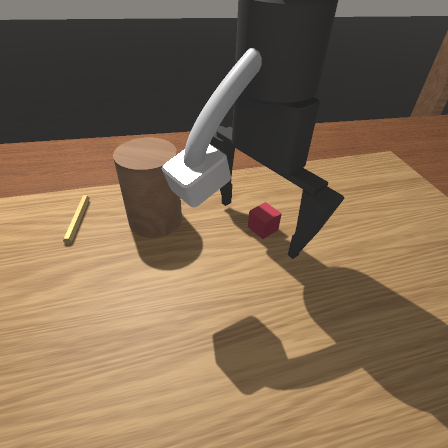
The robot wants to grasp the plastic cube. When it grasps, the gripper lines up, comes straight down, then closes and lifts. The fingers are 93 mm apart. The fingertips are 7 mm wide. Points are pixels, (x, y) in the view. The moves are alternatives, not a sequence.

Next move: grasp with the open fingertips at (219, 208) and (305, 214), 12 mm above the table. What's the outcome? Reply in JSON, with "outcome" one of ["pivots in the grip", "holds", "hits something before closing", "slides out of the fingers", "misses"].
{"outcome": "slides out of the fingers"}

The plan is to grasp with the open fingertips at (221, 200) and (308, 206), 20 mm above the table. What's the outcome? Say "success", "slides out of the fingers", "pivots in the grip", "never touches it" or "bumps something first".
slides out of the fingers

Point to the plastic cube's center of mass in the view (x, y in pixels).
(264, 220)

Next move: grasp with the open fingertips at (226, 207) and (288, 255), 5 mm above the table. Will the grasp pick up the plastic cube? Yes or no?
Yes

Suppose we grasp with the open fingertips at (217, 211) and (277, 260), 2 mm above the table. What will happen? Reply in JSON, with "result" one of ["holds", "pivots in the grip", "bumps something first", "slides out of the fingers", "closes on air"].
{"result": "closes on air"}

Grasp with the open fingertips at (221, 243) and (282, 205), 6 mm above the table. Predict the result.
It's held firmly, and lifts cleanly.

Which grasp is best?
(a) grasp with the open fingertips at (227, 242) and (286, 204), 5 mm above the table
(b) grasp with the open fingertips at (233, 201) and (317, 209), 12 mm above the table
(a)

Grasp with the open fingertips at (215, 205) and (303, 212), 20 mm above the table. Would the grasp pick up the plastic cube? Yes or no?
No

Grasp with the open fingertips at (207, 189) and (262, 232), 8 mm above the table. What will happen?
A finger hits the plastic cube on the way in.

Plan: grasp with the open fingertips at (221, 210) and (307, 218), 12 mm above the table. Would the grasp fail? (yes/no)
yes

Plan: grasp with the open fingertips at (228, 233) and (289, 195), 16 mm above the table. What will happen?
It's held firmly, and lifts cleanly.

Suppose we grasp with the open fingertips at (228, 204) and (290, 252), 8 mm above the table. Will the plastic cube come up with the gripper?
Yes.

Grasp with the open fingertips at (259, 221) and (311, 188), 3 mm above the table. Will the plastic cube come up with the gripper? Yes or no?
No

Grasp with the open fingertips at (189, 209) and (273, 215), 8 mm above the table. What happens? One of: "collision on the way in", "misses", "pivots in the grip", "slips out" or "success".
collision on the way in
